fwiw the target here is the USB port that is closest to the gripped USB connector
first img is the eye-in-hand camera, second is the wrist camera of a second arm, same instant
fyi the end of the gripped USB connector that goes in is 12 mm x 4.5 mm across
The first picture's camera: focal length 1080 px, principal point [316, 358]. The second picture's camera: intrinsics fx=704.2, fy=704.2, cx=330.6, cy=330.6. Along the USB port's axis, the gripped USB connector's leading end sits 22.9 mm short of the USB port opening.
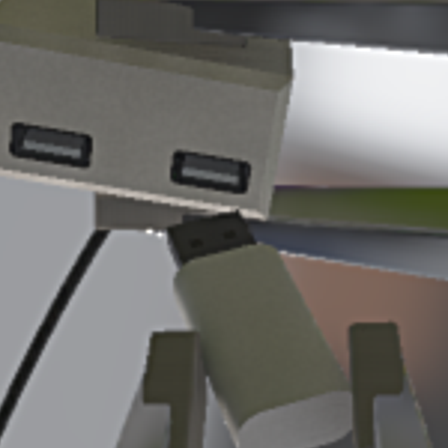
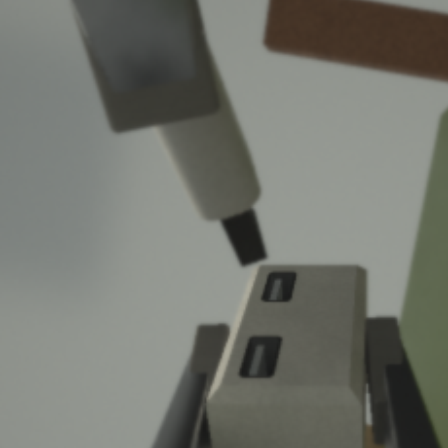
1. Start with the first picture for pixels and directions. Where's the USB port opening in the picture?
[210, 172]

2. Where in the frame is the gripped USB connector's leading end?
[203, 228]

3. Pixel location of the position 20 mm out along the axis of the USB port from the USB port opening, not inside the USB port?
[204, 219]

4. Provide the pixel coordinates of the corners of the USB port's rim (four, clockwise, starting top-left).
[176, 152], [248, 165], [244, 192], [172, 180]

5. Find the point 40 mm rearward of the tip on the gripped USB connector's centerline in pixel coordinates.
[289, 408]

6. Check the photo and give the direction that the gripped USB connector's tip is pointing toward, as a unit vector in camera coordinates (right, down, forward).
[-0.35, -0.67, 0.65]

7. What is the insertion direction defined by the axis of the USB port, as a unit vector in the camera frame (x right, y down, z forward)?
[-0.04, -0.52, 0.85]

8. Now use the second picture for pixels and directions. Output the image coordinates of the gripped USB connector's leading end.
[249, 239]

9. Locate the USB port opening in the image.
[261, 356]

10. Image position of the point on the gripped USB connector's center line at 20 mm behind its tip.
[206, 141]

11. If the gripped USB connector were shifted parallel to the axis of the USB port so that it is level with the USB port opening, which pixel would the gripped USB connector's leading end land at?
[260, 356]

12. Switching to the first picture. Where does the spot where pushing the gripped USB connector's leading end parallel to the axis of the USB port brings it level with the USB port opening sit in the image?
[210, 173]

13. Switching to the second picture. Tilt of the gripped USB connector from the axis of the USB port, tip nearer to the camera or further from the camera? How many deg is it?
Further, 19 deg

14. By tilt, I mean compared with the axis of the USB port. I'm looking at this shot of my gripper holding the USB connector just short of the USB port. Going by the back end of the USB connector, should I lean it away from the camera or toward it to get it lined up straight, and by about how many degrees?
Away from the camera, 19°

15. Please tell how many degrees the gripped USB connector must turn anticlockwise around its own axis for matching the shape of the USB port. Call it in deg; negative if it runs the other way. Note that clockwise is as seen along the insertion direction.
-15

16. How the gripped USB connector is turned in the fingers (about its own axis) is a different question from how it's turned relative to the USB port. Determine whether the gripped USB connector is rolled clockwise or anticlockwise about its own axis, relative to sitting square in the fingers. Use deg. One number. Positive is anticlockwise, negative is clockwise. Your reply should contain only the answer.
-1

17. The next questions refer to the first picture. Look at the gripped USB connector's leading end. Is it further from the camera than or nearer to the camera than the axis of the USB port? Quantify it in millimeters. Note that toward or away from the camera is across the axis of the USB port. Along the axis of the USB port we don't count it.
Further, 0.2 mm

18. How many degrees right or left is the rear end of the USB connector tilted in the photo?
21° right.
